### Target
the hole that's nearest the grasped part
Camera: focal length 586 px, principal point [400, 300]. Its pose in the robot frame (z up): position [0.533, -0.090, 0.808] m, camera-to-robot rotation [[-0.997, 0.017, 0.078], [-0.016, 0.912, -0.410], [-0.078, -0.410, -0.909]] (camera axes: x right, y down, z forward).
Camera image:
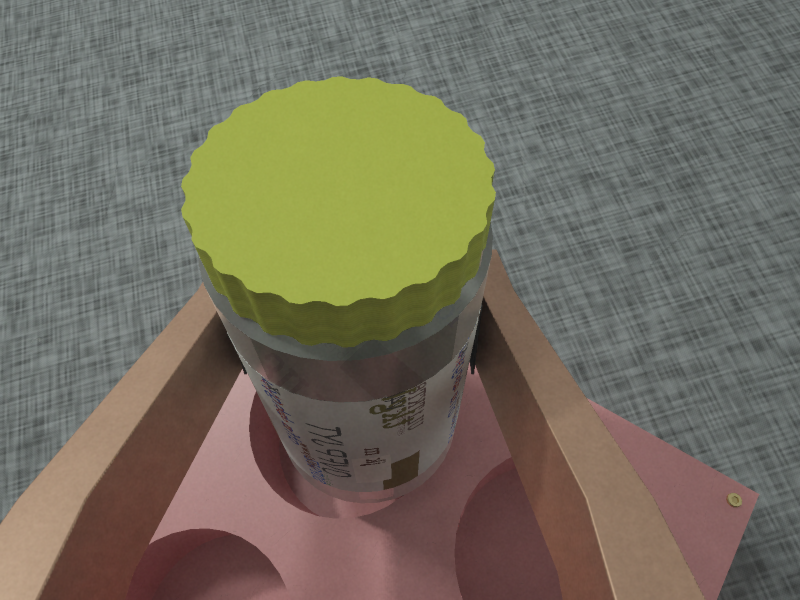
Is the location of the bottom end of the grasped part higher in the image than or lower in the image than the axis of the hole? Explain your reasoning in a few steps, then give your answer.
Bottom at [368, 416], hole at [344, 415]
Gap along the axis ≈ 8.1 mm
Pushed straight in, it lands at [372, 422]
Its miss has a component of 7.7 px toward the bottom of the picture
Scale that way ≈ 3.08 px/mm
Offset = 7.7 / 3.08 = 2.5 mm
Answer: lower
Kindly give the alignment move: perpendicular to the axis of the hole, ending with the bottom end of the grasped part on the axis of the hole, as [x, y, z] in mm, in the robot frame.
[9.2, -2.3, 0.0]
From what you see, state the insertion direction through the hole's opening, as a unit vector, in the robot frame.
[0.00, 0.00, -1.00]
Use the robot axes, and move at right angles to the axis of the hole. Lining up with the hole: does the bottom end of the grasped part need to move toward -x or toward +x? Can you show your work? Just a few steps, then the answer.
Move to the right ≈ -9.1 mm, along [-1.00, -0.02, 0.00]
Move toward the bottom of the picture ≈ -2.5 mm, along [-0.02, 1.00, 0.00]
x: -9.1 × -1.0 + -2.5 × -0.02 = 9.2 mm
Answer: +x
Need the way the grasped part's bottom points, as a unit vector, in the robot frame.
[0.07, 0.16, -0.99]
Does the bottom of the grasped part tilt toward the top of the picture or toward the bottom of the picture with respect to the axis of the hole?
down
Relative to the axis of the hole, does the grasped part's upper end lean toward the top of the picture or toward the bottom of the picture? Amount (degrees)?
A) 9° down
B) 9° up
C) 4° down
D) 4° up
B
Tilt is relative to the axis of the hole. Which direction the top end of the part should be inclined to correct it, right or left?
It should be inclined to the left.
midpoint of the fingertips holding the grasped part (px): [361, 284]
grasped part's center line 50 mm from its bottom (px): [359, 336]
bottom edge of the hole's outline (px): [340, 518]
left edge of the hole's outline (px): [249, 417]
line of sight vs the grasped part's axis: 22°
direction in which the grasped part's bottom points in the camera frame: [0.00, 0.55, 0.84]
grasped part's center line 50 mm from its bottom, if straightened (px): [341, 367]
